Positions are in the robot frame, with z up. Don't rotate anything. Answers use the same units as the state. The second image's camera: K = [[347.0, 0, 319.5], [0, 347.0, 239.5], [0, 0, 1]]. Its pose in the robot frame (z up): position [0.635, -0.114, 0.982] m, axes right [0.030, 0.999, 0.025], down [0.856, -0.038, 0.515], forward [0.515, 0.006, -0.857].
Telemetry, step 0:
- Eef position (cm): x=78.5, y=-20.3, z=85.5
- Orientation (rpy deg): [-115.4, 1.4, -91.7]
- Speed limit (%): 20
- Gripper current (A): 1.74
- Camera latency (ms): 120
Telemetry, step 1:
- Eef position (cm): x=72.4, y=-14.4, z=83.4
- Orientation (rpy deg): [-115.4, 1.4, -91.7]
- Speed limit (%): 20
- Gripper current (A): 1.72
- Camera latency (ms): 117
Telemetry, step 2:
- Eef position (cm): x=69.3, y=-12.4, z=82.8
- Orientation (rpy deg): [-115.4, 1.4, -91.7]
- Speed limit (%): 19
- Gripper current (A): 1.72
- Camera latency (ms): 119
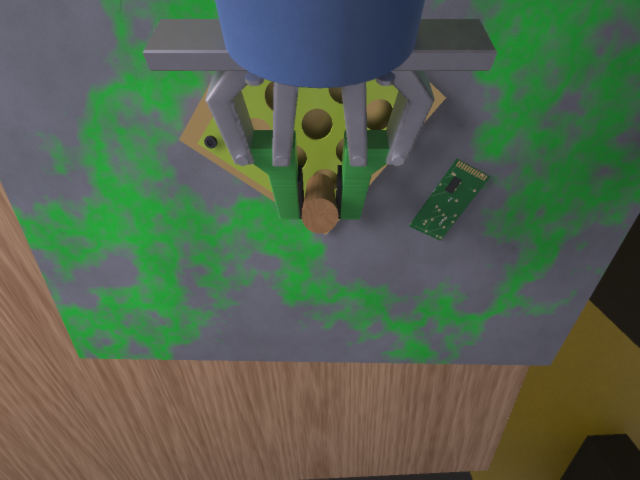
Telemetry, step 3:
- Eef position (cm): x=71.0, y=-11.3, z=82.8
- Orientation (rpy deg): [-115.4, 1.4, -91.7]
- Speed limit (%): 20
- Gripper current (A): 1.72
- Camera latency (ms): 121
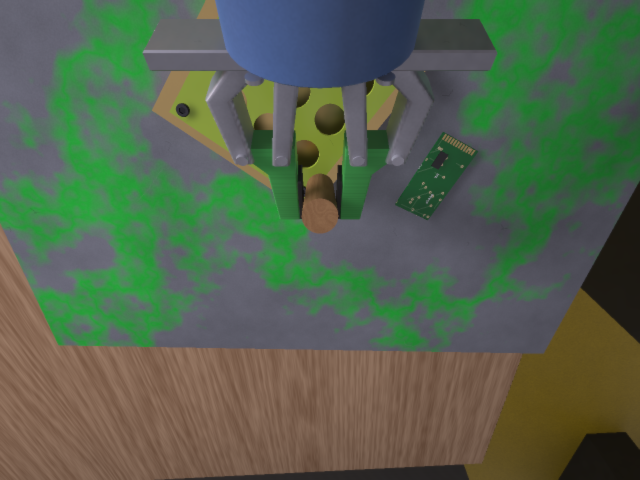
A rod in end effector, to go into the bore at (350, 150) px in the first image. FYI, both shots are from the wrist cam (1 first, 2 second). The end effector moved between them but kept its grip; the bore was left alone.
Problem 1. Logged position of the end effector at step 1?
x=72.4, y=-14.4, z=83.4
